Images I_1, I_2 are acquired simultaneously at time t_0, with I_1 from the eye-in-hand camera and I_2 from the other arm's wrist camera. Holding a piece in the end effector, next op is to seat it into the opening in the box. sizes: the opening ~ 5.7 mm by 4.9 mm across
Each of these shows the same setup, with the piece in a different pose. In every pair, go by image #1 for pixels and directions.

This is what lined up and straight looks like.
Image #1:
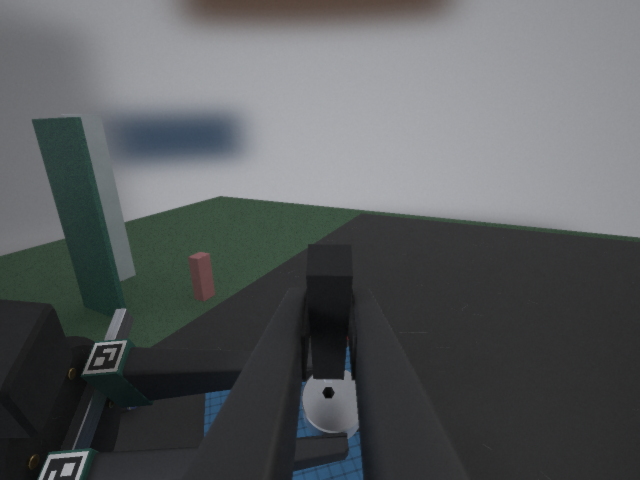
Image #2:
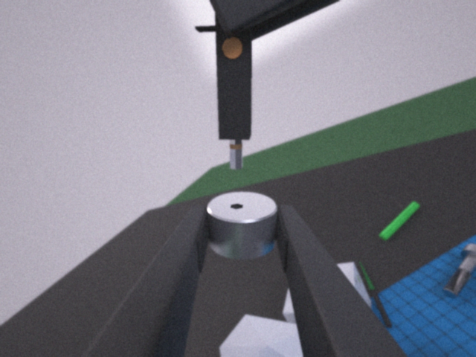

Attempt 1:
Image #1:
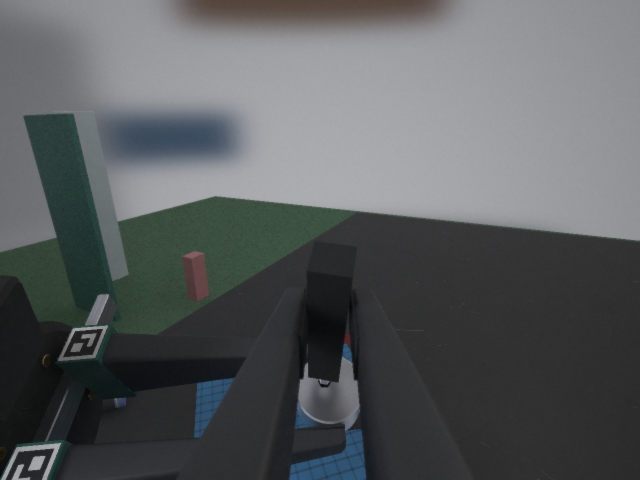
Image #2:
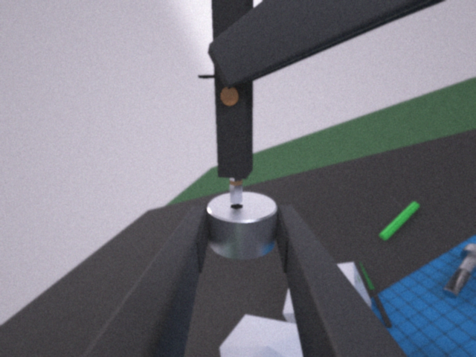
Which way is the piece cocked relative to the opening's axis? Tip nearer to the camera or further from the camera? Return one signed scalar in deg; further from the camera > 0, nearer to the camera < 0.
0
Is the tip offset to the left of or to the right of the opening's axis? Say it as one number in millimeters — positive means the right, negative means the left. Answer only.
0.1
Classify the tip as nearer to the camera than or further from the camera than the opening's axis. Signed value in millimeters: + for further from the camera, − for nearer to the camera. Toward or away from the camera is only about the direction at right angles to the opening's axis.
0.1
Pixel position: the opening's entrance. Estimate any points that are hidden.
(324, 381)

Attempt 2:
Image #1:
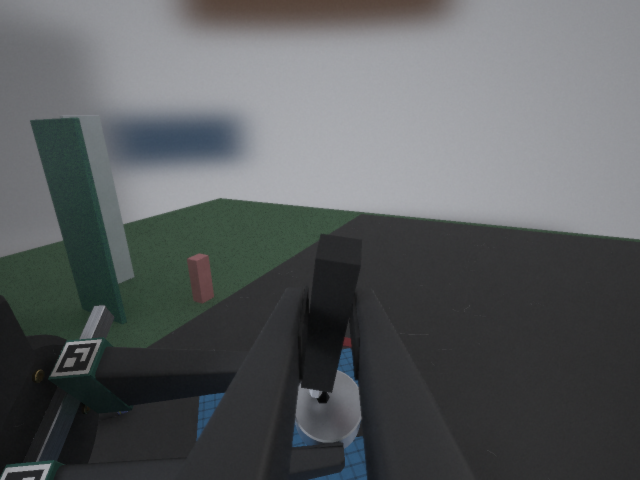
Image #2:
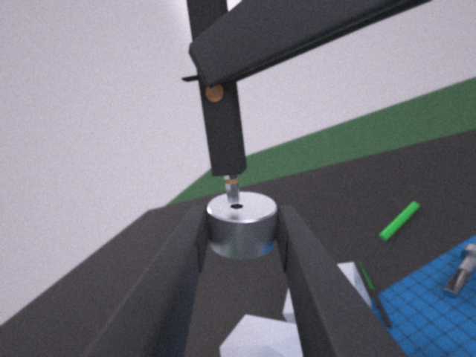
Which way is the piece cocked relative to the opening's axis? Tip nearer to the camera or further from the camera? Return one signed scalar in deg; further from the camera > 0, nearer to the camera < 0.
-7
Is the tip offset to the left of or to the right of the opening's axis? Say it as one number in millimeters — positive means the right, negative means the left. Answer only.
-2.8
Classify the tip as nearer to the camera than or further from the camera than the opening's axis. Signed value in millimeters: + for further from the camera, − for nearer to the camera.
0.8
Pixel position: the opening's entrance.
(322, 397)
